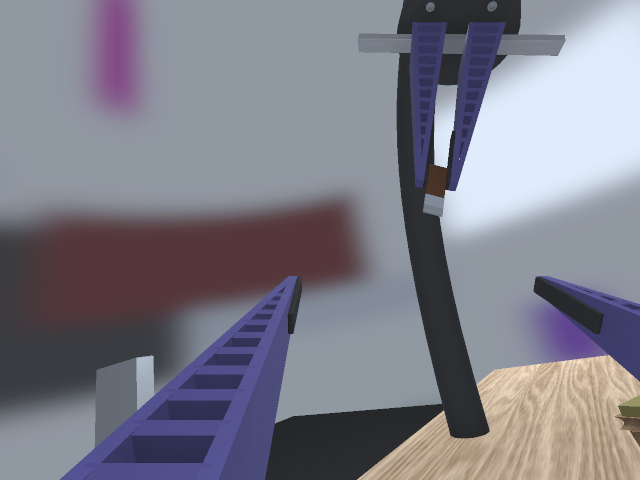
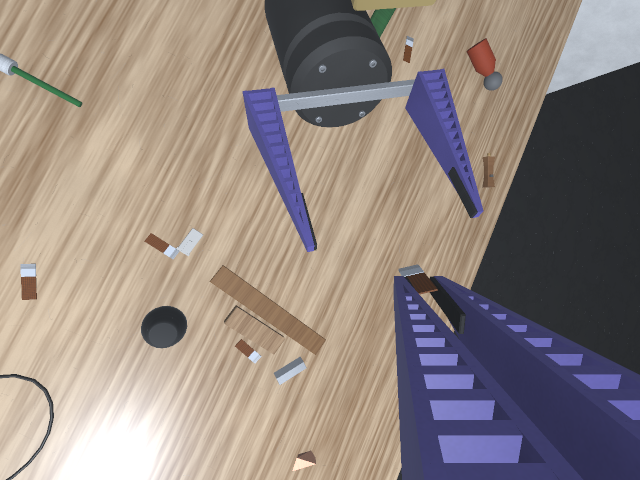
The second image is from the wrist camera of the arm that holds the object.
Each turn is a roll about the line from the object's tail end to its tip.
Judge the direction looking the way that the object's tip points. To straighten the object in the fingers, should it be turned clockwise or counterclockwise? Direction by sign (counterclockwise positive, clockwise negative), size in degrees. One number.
-14
